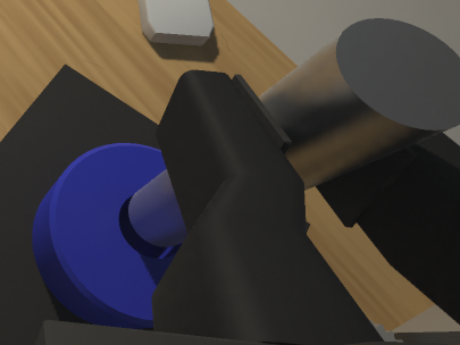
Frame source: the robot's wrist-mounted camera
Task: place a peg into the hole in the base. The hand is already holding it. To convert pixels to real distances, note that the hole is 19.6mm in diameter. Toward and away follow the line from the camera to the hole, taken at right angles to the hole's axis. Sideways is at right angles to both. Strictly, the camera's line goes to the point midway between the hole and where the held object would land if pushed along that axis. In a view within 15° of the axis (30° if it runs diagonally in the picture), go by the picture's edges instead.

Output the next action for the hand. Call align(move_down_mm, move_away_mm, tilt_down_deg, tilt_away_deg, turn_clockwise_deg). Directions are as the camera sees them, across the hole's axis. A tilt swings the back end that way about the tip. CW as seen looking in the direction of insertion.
align(1.1, -0.9, 1, 1, 0)
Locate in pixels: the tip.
(159, 215)
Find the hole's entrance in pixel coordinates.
(152, 224)
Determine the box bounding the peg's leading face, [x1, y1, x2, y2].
[128, 186, 190, 247]
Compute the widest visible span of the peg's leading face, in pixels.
67
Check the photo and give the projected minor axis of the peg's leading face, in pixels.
55
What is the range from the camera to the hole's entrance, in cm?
15.8 cm
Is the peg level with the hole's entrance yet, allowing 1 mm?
no
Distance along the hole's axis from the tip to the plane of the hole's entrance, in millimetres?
5.0 mm
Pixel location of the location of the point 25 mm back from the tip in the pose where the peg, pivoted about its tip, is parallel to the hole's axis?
(204, 190)
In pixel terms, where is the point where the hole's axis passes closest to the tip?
(159, 220)
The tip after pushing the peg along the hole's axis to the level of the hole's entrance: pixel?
(152, 219)
